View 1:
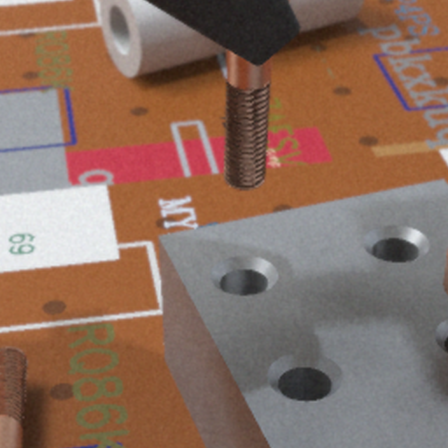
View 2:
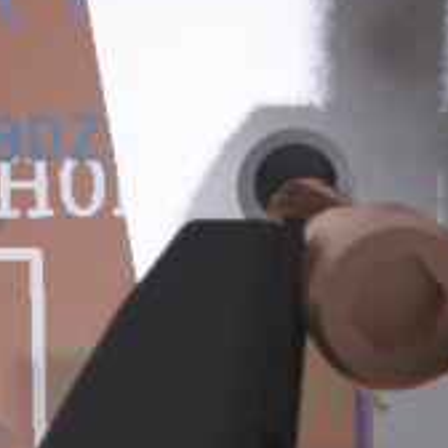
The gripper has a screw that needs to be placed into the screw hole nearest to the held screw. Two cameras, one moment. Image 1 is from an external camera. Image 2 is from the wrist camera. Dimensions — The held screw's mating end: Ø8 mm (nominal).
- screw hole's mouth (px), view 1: [243, 275]
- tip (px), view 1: [244, 178]
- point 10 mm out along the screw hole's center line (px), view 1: [243, 232]
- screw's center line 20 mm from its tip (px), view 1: [248, 88]
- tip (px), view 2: [305, 217]
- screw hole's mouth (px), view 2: [295, 186]
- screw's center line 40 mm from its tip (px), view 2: [383, 290]
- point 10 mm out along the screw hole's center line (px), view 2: [294, 198]
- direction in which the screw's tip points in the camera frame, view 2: [-0.23, -0.04, 0.97]
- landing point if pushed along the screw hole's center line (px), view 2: [306, 187]
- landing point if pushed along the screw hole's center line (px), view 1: [244, 278]

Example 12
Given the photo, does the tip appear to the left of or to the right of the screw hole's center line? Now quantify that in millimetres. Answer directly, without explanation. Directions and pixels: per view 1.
0 mm

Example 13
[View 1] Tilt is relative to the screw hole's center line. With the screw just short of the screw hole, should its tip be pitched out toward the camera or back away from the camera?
Out toward the camera

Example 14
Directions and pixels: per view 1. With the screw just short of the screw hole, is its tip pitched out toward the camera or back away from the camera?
Back away from the camera

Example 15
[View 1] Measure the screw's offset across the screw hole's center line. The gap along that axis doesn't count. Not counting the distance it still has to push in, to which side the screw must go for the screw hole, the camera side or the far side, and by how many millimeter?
To the far side, 1 mm.

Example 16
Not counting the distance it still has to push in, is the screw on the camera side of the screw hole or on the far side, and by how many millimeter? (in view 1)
On the camera side, 1 mm.

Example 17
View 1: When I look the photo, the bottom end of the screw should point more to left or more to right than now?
right

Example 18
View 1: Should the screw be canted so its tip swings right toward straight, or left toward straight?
Right

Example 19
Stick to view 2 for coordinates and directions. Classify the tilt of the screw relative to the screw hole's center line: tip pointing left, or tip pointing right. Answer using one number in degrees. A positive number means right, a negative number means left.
-8

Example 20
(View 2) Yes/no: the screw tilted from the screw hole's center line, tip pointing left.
yes

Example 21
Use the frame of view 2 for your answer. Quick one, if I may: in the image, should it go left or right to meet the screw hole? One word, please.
left
